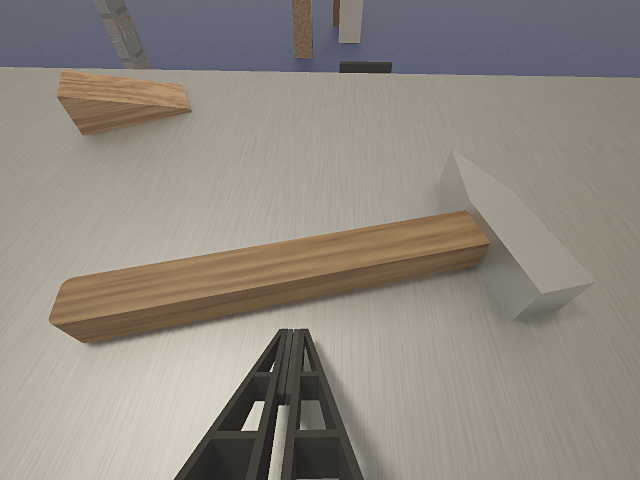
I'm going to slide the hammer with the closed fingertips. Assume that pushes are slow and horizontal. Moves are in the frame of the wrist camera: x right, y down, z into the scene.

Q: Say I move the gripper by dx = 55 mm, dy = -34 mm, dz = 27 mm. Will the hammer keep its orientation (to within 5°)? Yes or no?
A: No

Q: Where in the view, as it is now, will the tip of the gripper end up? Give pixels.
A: (416, 243)

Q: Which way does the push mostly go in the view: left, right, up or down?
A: right

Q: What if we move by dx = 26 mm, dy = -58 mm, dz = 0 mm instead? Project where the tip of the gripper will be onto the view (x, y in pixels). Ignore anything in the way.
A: (363, 180)

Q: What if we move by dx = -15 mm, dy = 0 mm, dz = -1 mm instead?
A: (252, 334)

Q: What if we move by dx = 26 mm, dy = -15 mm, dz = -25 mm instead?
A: (374, 310)
